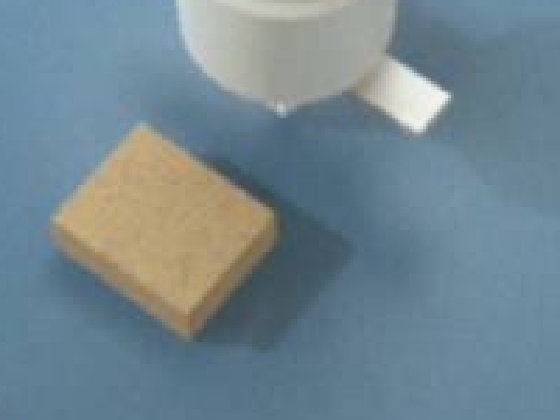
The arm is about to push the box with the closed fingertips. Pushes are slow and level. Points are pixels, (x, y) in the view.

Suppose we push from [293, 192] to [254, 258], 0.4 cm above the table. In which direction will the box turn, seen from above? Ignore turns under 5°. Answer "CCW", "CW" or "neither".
CW
